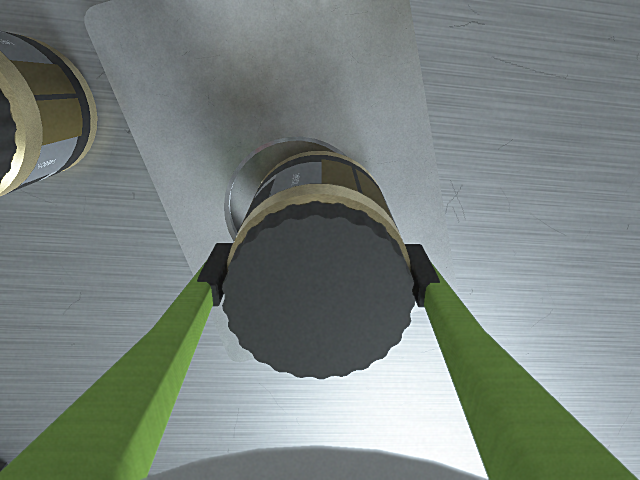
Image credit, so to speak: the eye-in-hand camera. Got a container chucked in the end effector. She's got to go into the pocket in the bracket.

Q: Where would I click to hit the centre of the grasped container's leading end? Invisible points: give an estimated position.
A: (319, 215)
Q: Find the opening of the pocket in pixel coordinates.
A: (297, 210)
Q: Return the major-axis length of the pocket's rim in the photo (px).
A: 136
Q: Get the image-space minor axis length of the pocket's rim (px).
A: 130
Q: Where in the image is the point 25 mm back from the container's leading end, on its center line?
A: (318, 237)
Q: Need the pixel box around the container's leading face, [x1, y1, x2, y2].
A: [257, 154, 380, 268]
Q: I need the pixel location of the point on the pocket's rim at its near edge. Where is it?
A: (280, 143)
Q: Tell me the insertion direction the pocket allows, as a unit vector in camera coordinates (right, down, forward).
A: [-0.10, -0.35, 0.93]
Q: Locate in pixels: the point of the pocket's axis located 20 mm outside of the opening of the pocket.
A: (299, 223)
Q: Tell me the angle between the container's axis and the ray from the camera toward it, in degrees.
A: 21
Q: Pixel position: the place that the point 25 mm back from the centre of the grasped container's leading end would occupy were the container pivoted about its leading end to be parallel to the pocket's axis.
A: (324, 233)
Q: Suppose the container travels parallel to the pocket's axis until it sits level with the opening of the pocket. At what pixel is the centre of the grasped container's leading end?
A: (317, 211)
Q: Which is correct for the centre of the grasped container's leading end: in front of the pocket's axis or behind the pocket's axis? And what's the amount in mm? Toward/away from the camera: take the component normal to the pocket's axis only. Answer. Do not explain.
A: 3.0 mm behind
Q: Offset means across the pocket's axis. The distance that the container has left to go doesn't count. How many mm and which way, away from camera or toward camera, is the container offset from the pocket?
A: 3.0 mm away from the camera.
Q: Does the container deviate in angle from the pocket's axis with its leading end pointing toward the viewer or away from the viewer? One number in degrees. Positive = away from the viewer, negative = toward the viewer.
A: -3
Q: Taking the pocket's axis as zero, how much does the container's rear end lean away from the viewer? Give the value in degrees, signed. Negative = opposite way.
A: 3
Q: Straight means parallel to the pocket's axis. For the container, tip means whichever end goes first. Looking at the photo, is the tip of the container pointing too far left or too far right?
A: It's pointing too far right.
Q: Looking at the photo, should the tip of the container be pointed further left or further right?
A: It should be pointed further left.
